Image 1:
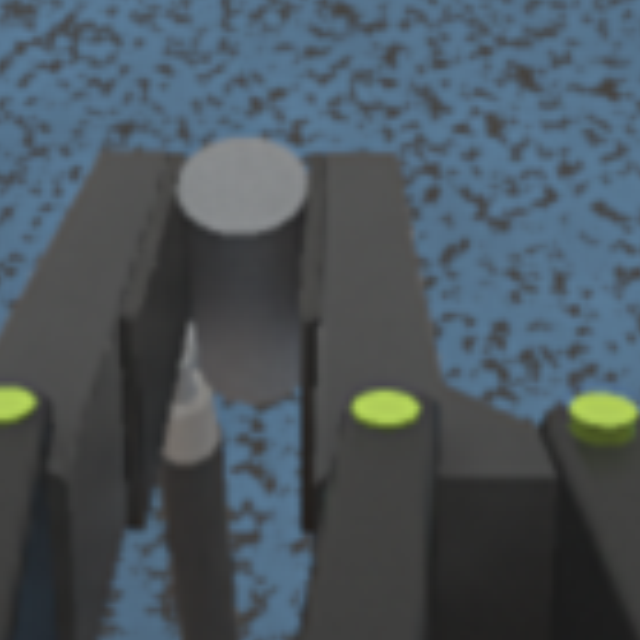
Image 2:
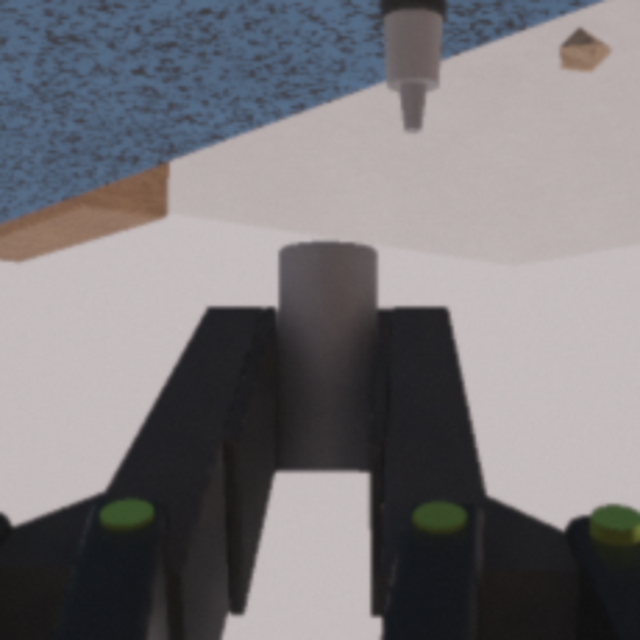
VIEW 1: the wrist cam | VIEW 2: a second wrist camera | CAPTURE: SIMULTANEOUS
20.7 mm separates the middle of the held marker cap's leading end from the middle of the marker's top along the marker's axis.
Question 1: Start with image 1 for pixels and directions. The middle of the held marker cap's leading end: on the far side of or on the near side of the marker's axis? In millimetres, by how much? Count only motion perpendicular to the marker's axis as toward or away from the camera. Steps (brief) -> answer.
Image 1: leading end at (254, 357), marker at (178, 360)
Image 2: leading end at (328, 249), marker at (412, 130)
Let g be the gap along the axis, d the offset away from image 1's camera, and s the offset to the right in image 1
s ≈ 9.4 mm
In image 1 it looks -0.8 mm out along the axis: 0.6 g + 0.8 d - 0.03 s = -0.8
In image 2 it looks 16.0 mm out along the axis: 0.96 g + 0.26 d + 0.03 s = 16.0
Solving: g = 20.8 mm, d = -16.2 mm
Final answer: near side, 16.2 mm
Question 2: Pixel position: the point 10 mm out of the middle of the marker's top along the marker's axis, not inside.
(172, 312)
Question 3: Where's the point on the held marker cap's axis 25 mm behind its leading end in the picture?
(244, 214)
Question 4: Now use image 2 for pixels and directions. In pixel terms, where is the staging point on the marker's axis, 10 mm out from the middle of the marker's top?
(412, 196)
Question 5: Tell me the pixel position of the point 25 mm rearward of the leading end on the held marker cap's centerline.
(326, 436)
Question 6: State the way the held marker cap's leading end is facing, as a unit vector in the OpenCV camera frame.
[0.00, -0.98, 0.18]
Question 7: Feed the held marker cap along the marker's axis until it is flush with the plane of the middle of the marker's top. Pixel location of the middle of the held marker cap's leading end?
(330, 102)
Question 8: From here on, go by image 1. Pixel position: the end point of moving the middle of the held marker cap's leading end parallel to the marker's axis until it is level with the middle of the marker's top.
(260, 457)
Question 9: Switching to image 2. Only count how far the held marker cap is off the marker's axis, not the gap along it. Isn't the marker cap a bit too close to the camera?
Yes
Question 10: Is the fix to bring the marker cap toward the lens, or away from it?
Away from the lens, 14.4 mm.
